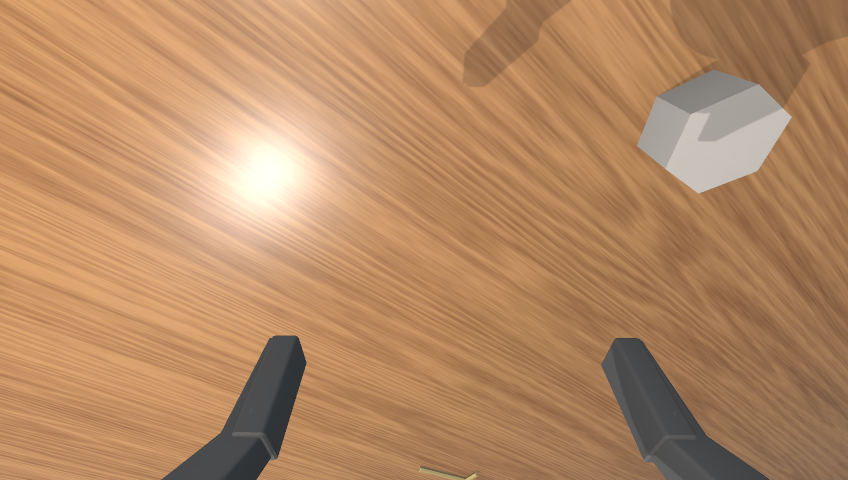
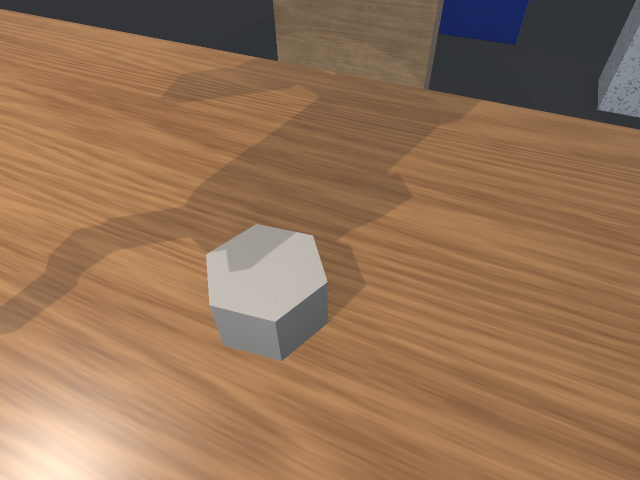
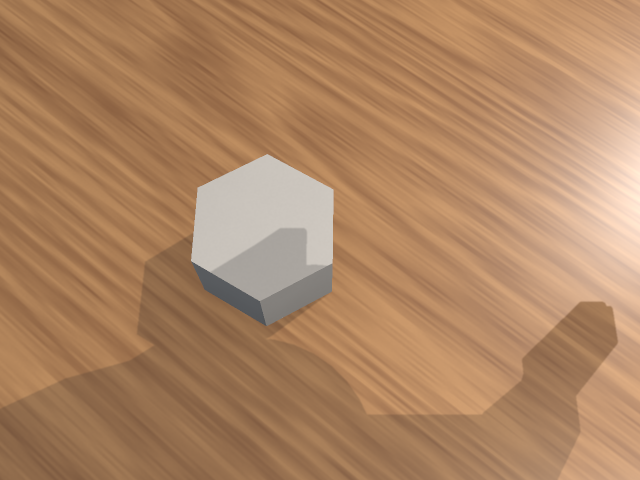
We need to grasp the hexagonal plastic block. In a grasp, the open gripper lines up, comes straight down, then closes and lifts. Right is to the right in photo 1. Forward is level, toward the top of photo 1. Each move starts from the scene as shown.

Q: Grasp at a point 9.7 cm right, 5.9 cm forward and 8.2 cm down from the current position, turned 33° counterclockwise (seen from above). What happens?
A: The fingers miss it, and close on air.

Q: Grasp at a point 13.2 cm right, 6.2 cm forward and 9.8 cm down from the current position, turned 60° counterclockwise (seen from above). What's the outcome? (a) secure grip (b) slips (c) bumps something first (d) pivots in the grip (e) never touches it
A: c

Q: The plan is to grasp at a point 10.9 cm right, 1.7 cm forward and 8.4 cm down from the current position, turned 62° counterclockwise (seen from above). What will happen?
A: It's held firmly, and lifts cleanly.
